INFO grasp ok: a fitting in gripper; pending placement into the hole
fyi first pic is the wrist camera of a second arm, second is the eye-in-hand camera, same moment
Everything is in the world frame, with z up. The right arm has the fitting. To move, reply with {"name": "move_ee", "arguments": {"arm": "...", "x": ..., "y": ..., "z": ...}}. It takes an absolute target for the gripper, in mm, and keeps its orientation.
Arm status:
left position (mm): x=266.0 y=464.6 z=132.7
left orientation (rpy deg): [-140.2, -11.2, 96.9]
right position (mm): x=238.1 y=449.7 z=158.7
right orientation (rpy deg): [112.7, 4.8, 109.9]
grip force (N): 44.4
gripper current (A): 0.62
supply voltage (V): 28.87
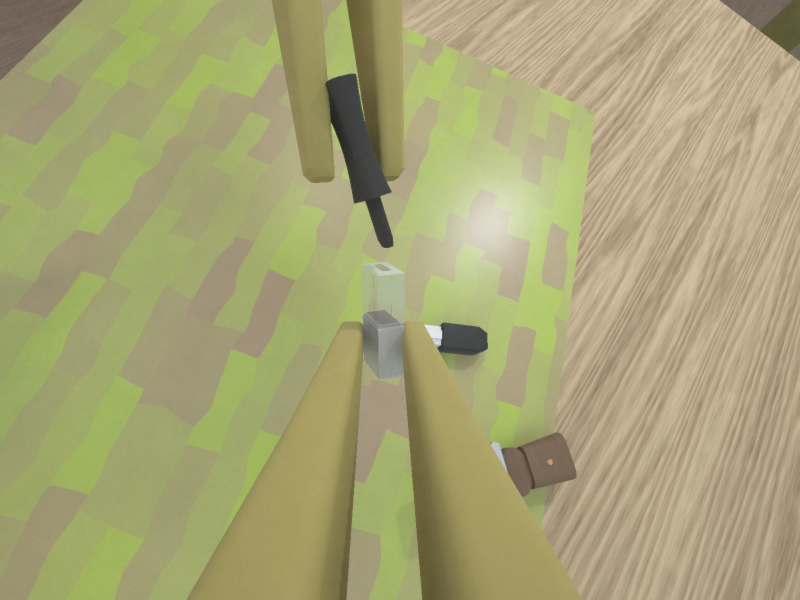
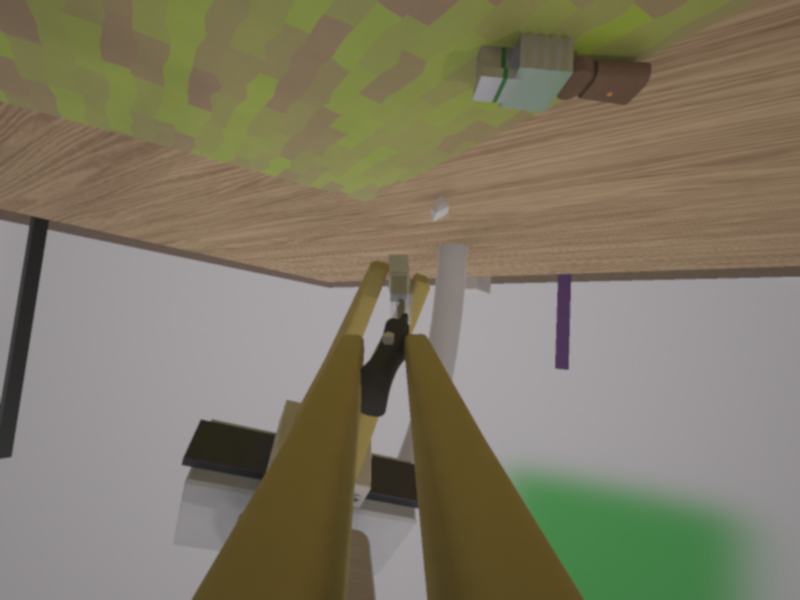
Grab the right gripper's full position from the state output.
x=238.1 y=449.7 z=158.7
